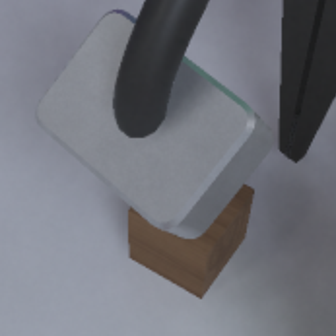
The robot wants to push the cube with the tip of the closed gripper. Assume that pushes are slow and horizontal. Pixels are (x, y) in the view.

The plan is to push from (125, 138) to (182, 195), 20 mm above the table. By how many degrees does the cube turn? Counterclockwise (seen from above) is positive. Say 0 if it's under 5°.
-18
